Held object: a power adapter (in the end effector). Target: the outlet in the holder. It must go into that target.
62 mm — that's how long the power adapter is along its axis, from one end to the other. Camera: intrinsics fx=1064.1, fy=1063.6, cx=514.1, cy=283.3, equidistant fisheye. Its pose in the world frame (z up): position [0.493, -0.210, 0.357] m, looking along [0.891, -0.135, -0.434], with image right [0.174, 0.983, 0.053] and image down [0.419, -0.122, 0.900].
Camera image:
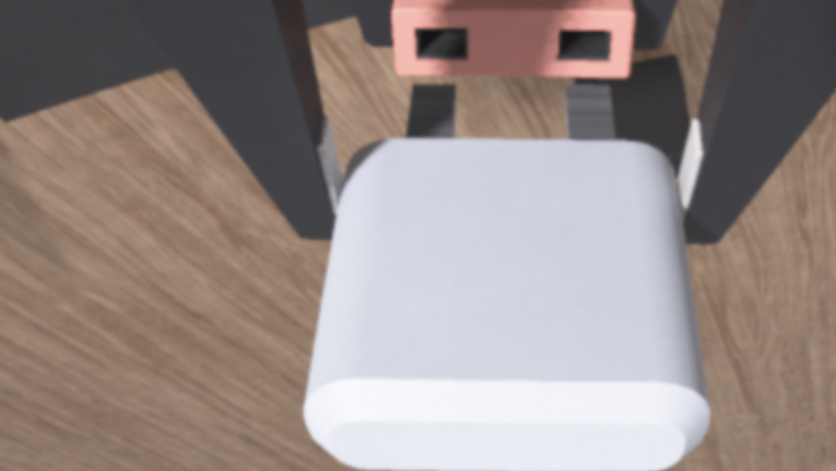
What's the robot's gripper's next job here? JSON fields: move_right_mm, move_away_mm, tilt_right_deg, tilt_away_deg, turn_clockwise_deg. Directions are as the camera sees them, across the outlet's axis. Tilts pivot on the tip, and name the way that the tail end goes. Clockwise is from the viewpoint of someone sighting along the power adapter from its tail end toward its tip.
{"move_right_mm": 0.3, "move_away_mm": -0.4, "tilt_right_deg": 0, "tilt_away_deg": 0, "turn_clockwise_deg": 0}
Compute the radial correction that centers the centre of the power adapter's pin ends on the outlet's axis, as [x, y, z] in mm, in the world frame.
[-0.3, 0.3, -0.1]
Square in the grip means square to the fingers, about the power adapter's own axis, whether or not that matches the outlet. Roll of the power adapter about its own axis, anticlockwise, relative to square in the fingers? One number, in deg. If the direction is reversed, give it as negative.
0.0
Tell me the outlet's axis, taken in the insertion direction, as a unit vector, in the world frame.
[0.31, 0.00, -0.95]
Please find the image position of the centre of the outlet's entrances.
(513, 44)
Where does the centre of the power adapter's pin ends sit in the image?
(510, 93)
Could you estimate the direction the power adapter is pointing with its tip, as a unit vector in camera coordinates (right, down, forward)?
[0.00, -0.72, 0.69]
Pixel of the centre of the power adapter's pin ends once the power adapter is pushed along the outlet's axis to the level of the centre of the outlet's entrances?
(511, 46)
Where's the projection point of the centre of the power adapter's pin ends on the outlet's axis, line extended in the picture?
(512, 90)
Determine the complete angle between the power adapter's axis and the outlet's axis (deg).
0.0°
